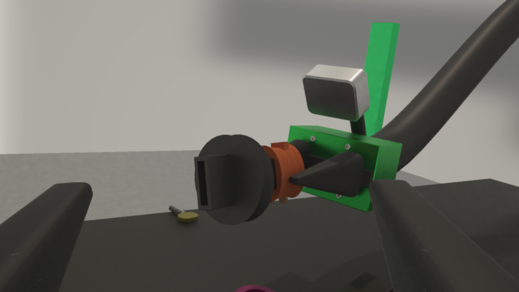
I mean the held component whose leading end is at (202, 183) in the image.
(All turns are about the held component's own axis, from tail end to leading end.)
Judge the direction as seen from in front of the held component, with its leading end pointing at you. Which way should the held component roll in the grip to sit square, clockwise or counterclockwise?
Clockwise
